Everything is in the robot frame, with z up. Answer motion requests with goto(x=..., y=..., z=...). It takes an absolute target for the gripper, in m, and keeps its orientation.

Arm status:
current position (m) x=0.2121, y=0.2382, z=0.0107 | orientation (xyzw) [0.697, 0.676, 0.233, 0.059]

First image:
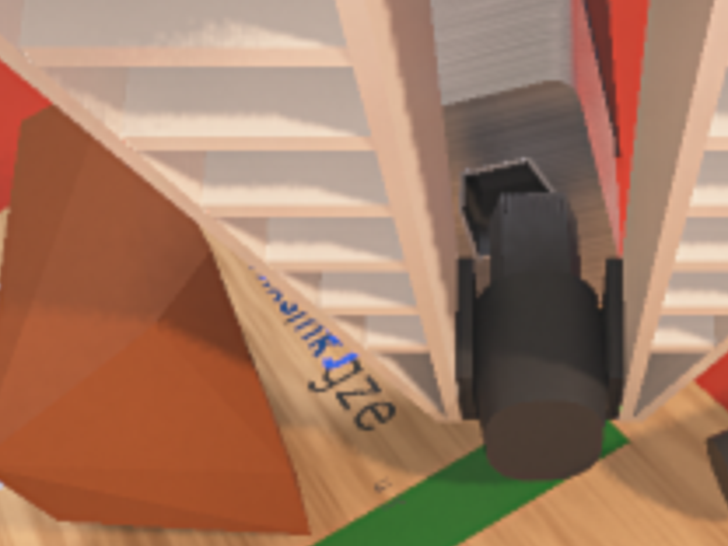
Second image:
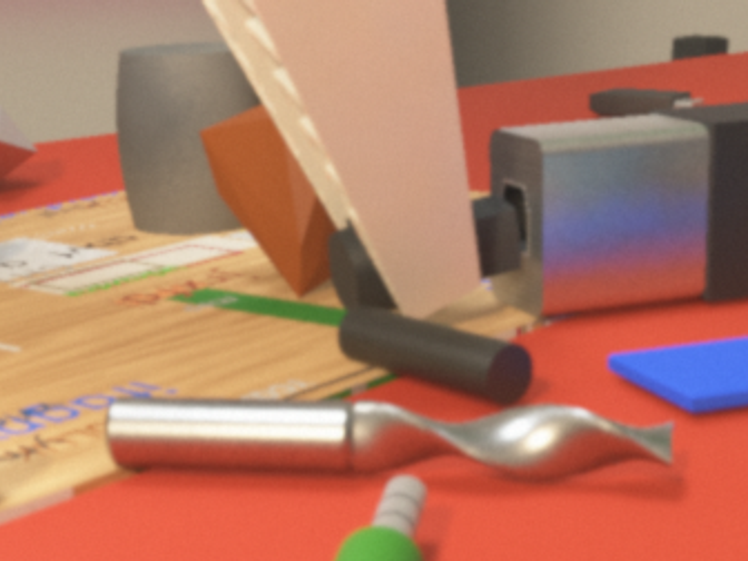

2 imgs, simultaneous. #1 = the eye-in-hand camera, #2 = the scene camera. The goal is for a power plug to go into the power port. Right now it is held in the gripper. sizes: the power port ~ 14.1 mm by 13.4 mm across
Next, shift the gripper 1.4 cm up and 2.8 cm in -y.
goto(x=0.2121, y=0.2102, z=0.0247)
